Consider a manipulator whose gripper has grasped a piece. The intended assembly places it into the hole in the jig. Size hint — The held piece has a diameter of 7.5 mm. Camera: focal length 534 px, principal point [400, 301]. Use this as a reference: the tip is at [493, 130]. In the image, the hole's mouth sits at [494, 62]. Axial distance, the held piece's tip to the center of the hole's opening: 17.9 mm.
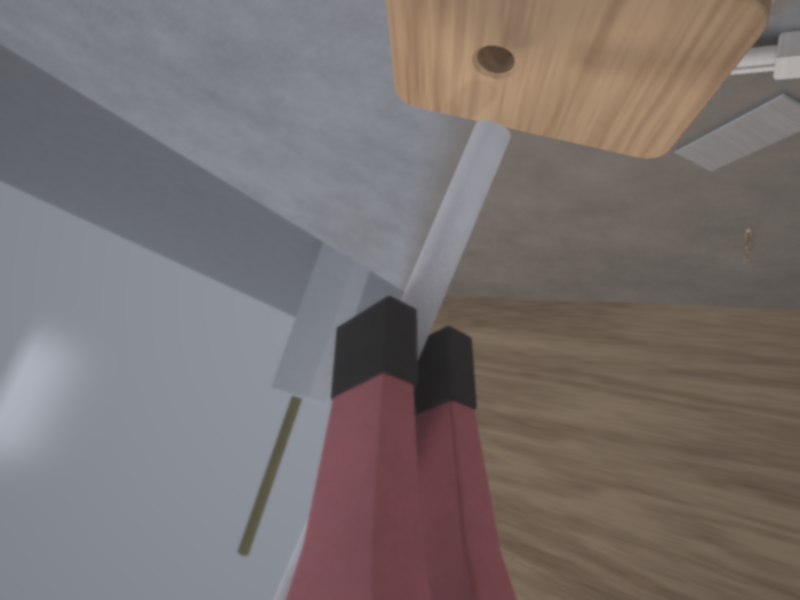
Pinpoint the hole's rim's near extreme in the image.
[498, 49]
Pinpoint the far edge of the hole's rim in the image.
[491, 75]
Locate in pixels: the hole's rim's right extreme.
[513, 67]
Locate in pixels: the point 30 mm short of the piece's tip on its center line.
[435, 267]
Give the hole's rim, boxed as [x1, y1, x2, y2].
[476, 48, 513, 76]
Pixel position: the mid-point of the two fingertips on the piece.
[405, 331]
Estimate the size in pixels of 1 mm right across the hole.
4.7
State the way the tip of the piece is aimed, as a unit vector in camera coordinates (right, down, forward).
[0.39, -0.92, 0.10]
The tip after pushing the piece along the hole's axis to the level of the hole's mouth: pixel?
[514, 57]
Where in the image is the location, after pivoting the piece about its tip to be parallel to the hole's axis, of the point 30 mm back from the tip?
[453, 267]
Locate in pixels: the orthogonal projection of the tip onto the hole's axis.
[473, 133]
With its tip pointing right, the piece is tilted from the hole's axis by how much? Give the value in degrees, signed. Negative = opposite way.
6
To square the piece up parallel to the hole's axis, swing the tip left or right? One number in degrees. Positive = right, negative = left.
-6
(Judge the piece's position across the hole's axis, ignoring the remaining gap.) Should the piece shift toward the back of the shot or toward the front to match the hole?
Toward the back
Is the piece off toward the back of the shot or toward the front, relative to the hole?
Toward the front
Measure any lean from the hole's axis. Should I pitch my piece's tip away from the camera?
Yes.
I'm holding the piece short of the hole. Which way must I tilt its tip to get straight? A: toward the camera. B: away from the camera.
B
